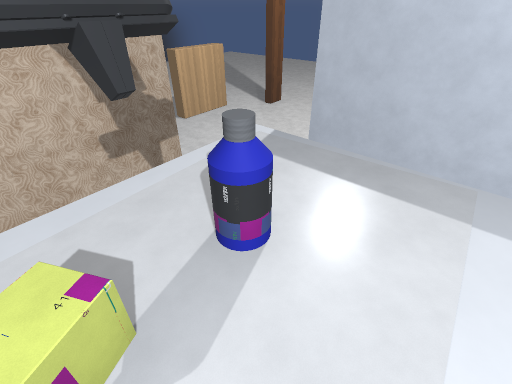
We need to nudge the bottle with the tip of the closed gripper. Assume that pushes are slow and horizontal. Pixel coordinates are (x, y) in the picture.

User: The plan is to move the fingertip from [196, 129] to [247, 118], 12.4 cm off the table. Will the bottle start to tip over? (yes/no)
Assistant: yes
